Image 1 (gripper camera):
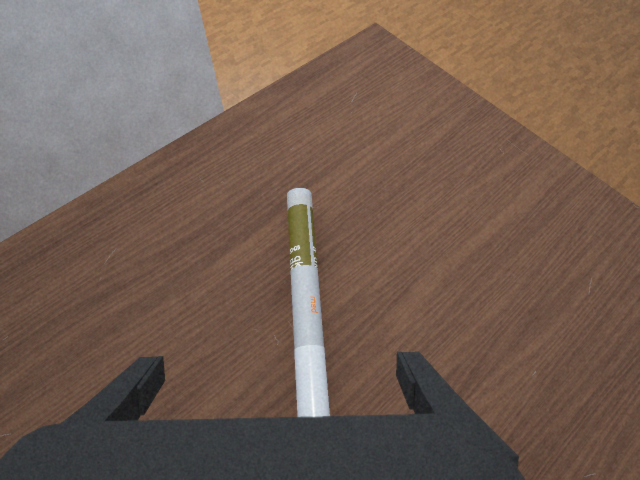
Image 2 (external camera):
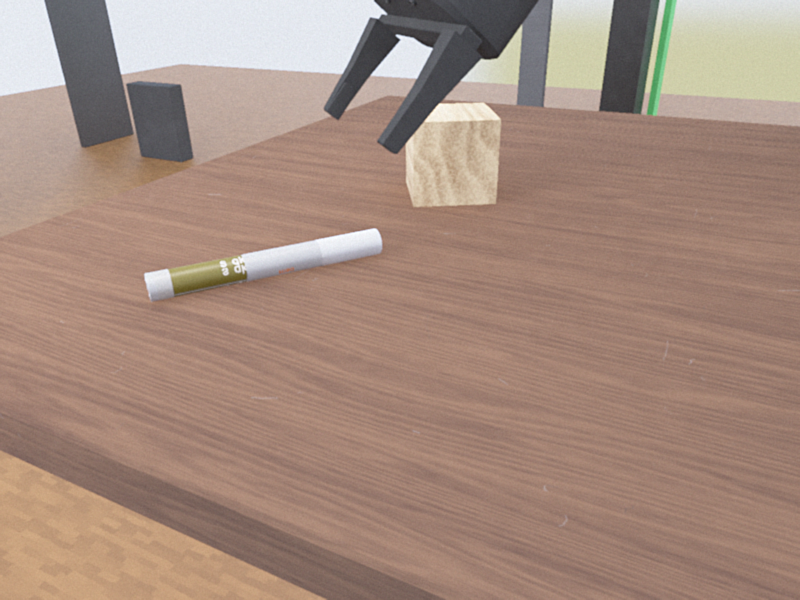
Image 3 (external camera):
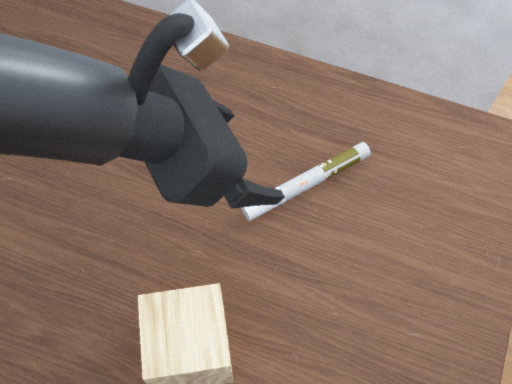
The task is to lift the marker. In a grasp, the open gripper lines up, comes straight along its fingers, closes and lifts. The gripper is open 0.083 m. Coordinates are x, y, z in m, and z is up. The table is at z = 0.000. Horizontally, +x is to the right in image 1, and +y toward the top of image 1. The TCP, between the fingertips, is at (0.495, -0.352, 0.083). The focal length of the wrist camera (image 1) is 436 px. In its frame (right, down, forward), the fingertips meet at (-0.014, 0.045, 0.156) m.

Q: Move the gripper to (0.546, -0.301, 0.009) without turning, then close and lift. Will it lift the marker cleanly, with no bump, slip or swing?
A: No.

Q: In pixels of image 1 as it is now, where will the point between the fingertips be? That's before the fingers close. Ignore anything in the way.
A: (383, 301)

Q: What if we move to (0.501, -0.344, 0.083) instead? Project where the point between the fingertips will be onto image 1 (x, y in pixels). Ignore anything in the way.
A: (299, 343)

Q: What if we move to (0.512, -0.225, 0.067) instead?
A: (325, 128)
